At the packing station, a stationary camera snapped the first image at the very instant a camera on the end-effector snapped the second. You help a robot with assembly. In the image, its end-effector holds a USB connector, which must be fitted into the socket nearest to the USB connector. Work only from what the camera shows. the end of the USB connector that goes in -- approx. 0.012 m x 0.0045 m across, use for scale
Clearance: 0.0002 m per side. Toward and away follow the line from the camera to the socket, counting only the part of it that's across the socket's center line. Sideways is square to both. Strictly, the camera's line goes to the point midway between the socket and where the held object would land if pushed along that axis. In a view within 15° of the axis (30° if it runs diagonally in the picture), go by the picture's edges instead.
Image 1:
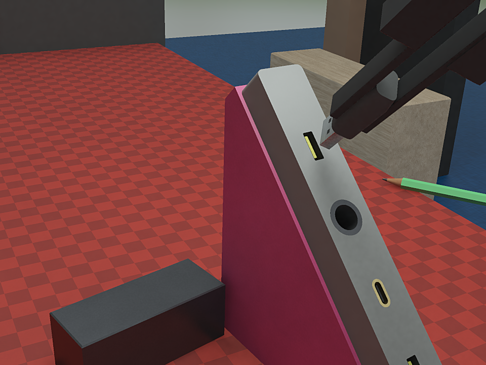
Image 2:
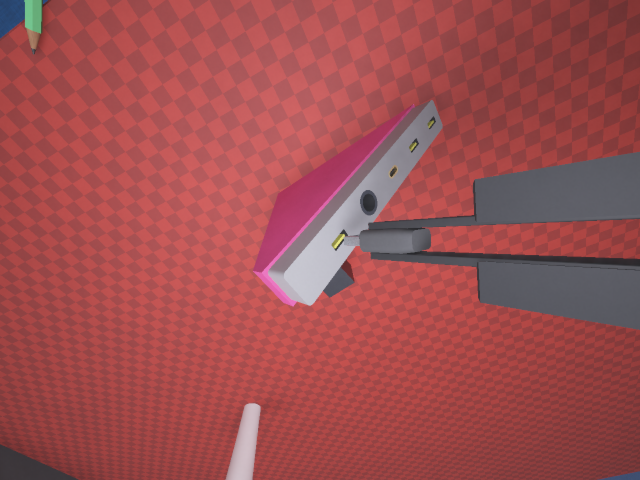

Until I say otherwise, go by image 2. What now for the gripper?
Turn the USB connector 37 degrees counterclockwise, as seen from its rear end. Then slide it straight in.
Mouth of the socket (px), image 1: (313,145)
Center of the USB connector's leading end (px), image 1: (326,135)
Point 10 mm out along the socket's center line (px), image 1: (326,134)
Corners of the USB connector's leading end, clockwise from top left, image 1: (323,120), (332,125), (329,150), (319,145)
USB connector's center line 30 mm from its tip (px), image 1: (372,95)
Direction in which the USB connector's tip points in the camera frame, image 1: [-0.44, 0.39, 0.81]
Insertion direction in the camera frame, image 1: [-0.44, 0.38, 0.81]
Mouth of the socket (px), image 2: (339,239)
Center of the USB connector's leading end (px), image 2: (352,239)
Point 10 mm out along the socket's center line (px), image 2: (353,239)
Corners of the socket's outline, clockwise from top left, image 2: (343,228), (348,235), (335,251), (330,244)
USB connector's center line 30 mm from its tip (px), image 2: (403,239)
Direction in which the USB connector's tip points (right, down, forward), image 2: [-0.60, 0.00, 0.80]
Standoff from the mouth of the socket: 9.4 mm
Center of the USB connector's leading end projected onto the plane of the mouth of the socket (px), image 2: (339,239)
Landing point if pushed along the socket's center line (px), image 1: (313,145)
